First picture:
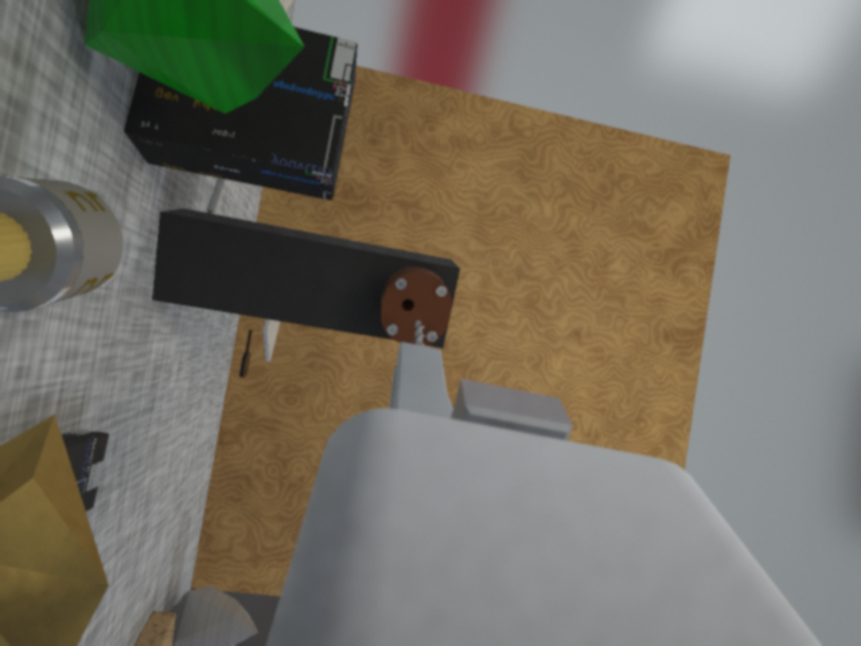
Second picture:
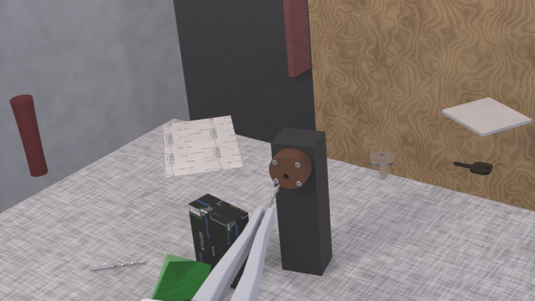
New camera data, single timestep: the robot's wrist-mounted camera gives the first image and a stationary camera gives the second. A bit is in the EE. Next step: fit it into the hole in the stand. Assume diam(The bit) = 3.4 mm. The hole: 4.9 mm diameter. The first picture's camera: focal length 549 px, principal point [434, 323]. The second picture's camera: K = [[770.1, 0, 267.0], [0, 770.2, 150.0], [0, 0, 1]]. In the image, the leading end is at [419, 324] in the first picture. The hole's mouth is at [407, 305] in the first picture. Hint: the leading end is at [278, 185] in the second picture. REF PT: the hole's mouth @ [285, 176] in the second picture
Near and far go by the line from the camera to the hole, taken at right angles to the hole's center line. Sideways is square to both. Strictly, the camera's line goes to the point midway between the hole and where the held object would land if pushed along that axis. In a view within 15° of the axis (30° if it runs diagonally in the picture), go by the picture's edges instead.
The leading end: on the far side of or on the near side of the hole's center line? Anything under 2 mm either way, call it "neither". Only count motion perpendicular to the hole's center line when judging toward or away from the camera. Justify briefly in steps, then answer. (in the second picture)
The second picture: leading end at [278, 185], hole at [285, 176]
The first picture: leading end at [419, 324], hole at [407, 305]
Let g be the gap along the axis, d the offset away from the second picture's camera, and s the offset to the right in the second picture
s ≈ -0.3 mm
In the second picture it looks 8.3 mm out along the axis: 0.59 g + 0.81 d = 8.3
In the first picture it looks 7.7 mm out along the axis: 0.22 g - 0.86 d + 0.46 s = 7.7
Solving: g = 19.7 mm, d = -4.1 mm
=> Near side
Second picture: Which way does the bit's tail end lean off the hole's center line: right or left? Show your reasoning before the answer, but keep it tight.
Leading end at [278, 185]
20 mm back along its center line: [271, 201]
If it were straight, that would be at [268, 199]
The difference has a component of 3.5 px right
At about 1.41 px/mm, that's 3.5 / 1.41 = 2.5 mm
Its tail end leans asin(2.5 / 20) = 7° that way, so its leading end points left
=> Right
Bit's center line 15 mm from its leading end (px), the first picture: [419, 339]
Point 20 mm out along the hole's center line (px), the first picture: [411, 317]
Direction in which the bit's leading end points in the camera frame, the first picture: [-0.02, -0.34, 0.94]
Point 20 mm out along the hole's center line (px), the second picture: [276, 189]
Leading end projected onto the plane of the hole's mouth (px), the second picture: [288, 173]
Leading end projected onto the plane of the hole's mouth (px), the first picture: [415, 311]
